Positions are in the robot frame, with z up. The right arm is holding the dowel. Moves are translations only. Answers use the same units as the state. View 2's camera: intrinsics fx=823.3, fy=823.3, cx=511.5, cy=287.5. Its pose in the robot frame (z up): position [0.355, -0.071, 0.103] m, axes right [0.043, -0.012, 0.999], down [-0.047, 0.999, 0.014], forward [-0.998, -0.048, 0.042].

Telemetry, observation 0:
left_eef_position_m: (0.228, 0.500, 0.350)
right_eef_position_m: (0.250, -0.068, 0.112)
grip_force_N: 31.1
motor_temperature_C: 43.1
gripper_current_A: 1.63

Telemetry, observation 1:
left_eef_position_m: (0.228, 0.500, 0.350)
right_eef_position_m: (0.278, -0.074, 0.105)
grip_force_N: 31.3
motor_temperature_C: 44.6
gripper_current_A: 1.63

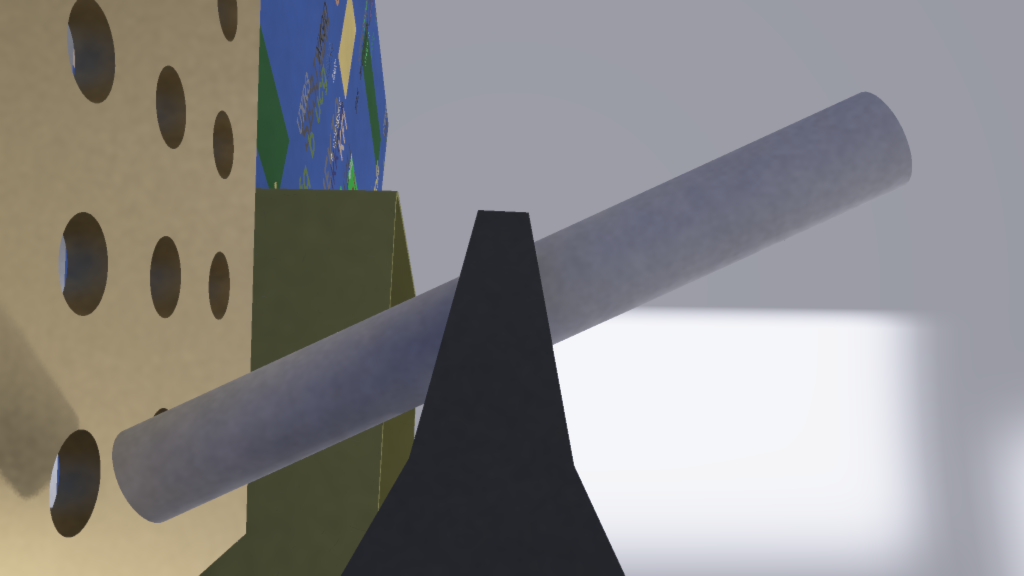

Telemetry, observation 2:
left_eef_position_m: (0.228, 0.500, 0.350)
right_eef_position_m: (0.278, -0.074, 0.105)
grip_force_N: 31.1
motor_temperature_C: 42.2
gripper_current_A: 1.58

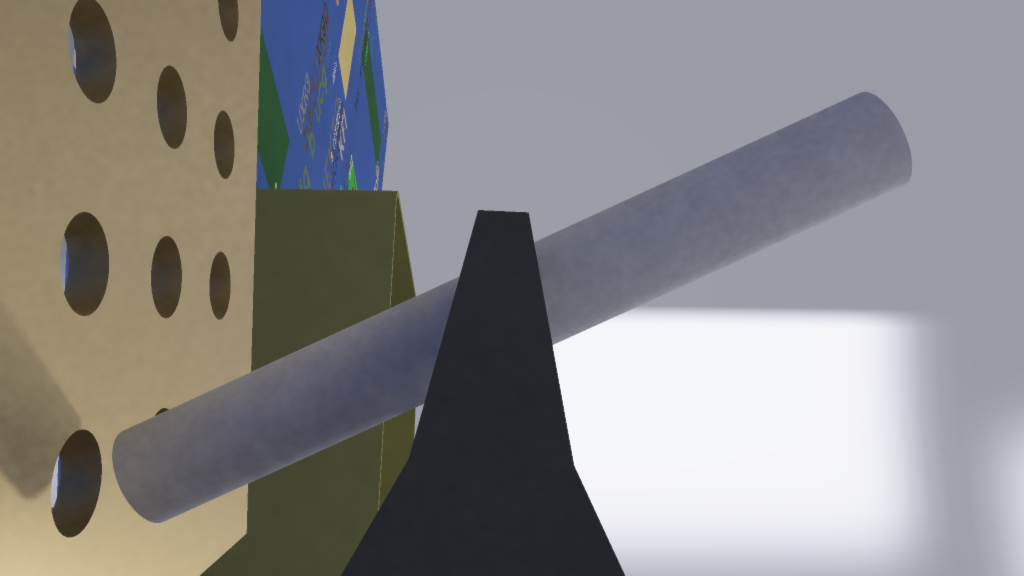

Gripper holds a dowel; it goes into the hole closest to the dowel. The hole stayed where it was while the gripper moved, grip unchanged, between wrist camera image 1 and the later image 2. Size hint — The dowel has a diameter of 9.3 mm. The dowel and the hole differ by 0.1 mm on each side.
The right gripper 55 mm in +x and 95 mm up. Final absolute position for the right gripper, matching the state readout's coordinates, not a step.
(0.333, -0.074, 0.200)
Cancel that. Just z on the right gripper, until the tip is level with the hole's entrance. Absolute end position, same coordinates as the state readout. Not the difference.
(0.278, -0.074, 0.100)
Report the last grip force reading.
31.1 N
